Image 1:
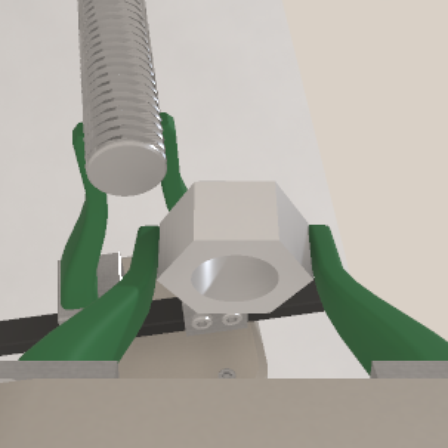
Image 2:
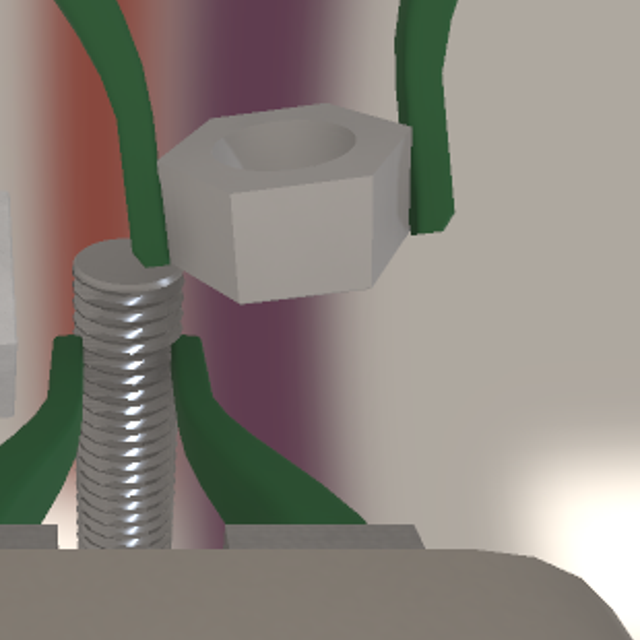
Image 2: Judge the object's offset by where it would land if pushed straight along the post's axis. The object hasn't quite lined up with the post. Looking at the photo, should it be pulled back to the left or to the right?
It should be pulled back to the left.
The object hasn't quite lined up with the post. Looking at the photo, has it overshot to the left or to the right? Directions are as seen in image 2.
It has overshot to the right.
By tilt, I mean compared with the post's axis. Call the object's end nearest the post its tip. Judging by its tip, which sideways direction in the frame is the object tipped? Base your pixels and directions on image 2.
Right
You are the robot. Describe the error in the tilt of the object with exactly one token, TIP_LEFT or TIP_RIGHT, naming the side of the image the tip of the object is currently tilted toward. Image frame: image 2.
TIP_RIGHT
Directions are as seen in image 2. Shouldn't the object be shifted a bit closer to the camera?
No
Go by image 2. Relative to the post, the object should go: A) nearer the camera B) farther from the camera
B
